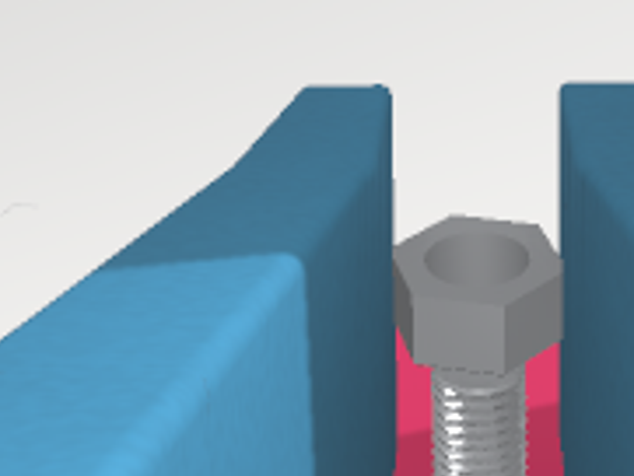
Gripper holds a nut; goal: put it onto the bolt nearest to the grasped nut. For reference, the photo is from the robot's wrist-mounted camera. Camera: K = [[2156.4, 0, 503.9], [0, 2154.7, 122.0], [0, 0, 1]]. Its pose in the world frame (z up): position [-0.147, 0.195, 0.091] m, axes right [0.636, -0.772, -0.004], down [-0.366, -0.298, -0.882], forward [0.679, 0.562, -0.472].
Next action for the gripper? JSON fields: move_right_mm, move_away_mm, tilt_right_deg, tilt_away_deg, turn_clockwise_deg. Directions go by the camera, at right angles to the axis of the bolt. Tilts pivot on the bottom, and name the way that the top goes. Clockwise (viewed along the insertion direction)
{"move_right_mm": 0.0, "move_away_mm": -0.1, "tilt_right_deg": 0, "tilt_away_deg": 0, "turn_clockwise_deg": 0}
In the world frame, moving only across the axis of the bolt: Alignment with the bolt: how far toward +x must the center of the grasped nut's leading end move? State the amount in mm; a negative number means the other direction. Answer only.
-0.1
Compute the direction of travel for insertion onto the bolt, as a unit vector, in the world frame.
[0.00, 0.00, -1.00]
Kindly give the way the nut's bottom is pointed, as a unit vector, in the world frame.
[0.00, 0.00, -1.00]
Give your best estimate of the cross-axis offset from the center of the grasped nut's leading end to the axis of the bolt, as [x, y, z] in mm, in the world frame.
[-0.1, -0.1, 0.0]
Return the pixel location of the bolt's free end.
(478, 364)
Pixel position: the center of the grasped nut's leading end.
(478, 329)
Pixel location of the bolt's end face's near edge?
(478, 392)
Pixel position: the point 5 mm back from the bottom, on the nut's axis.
(477, 260)
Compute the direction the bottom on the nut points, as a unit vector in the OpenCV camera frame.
[0.00, 0.88, 0.47]
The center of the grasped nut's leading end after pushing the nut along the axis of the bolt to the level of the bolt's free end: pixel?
(478, 363)
